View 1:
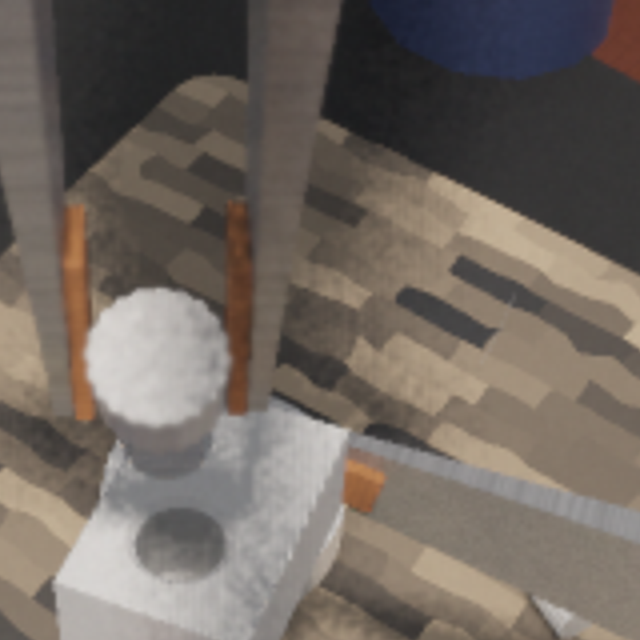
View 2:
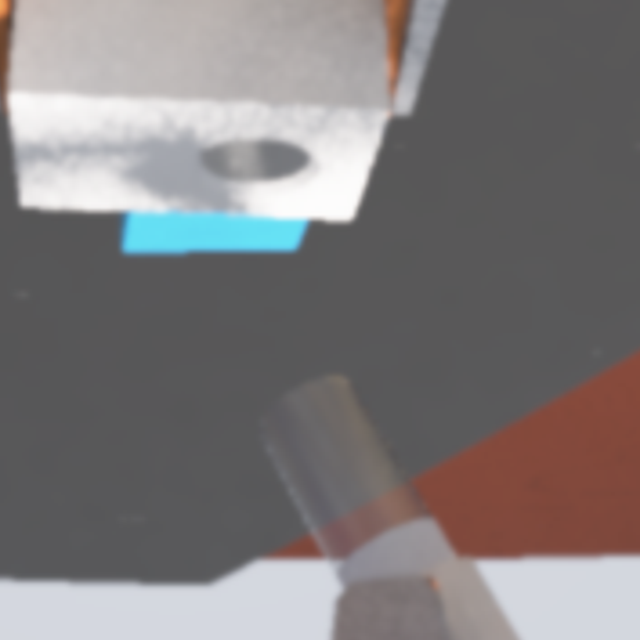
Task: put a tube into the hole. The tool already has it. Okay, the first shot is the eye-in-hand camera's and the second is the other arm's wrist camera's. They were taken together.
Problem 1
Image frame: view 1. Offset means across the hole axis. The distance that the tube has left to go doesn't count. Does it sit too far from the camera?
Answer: No.
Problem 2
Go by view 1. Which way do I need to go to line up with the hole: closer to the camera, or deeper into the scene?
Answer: Deeper into the scene.
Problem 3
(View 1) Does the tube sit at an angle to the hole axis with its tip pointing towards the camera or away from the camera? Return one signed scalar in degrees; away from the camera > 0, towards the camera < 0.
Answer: 28
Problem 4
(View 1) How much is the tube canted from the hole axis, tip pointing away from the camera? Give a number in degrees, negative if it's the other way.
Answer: 28
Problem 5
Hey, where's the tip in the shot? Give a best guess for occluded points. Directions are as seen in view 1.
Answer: x=167, y=435
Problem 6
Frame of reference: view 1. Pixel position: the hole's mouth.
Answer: x=180, y=538
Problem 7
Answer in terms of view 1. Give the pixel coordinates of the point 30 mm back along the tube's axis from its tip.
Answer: x=160, y=375
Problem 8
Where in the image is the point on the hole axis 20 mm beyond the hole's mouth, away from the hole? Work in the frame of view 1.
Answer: x=179, y=446
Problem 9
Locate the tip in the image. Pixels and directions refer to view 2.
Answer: x=303, y=404
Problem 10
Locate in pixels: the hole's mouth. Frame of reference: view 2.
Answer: x=255, y=169
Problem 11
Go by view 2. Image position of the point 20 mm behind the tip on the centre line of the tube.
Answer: x=392, y=561
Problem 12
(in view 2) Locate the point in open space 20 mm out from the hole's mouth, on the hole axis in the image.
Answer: x=255, y=333
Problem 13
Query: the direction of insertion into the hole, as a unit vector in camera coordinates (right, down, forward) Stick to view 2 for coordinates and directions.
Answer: [0.02, -0.90, 0.45]
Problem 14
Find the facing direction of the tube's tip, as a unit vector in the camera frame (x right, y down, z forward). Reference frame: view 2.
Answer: [-0.42, -0.73, 0.54]
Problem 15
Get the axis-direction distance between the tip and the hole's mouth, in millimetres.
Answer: 28.1 mm
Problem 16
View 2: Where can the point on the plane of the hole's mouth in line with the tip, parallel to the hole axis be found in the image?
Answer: x=300, y=168
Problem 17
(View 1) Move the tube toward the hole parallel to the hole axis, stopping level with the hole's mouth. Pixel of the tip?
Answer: x=169, y=568
